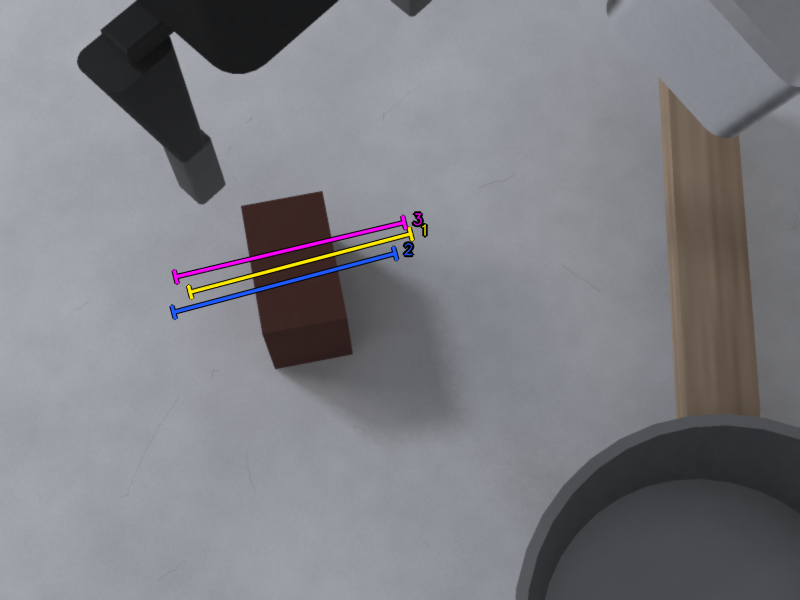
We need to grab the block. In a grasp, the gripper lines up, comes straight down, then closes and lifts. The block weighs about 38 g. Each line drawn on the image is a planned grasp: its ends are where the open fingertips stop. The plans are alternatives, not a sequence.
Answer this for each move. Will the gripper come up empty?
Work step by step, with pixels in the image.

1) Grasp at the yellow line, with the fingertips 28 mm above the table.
Open fingertips: (190, 292) and (410, 233)
Way in: clear.
The fingers overlap it by 7 mm from their tips.
Width at the pads: 26 mm
Once gripped, the pads press on it head-on.
Weight: about 38 g
Center of mass: (298, 281), 2 mm horizontally from the middle of where it's gripped
The pads can hold that.
Answer: No.

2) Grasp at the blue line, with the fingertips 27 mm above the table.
Open fingertips: (173, 312) and (395, 253)
Way in: clear.
The fingers overlap it by 9 mm from their tips.
Width at the pads: 27 mm
Once gripped, the pads press on it head-on.
Weight: about 38 g
Center of mass: (298, 281), 3 mm horizontally from the middle of where it's gripped
The pads can hold that.
Answer: No.
